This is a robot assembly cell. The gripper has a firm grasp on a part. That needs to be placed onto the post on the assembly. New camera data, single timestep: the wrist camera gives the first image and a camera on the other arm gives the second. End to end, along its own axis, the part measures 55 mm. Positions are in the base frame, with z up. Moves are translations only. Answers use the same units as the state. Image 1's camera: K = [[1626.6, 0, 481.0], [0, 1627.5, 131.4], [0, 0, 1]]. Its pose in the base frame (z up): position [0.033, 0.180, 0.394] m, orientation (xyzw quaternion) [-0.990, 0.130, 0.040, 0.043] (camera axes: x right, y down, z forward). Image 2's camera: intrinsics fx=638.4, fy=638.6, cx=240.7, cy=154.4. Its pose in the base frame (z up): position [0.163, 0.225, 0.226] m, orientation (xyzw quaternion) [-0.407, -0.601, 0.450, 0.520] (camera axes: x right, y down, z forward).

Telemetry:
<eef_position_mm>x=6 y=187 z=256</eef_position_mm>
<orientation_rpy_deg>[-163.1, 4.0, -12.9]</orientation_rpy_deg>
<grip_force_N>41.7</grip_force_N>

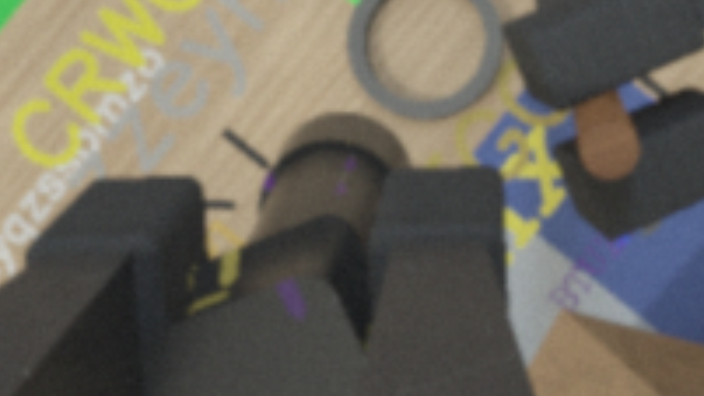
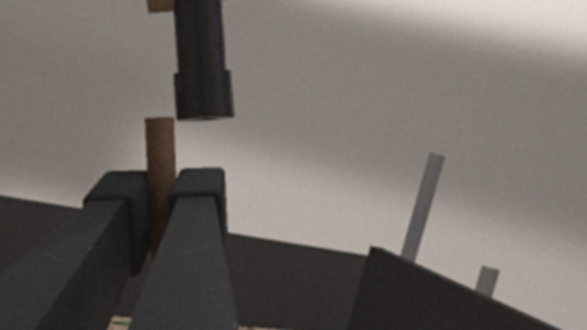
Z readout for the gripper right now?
256

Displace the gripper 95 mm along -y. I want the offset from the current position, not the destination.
x=0 y=-95 z=0
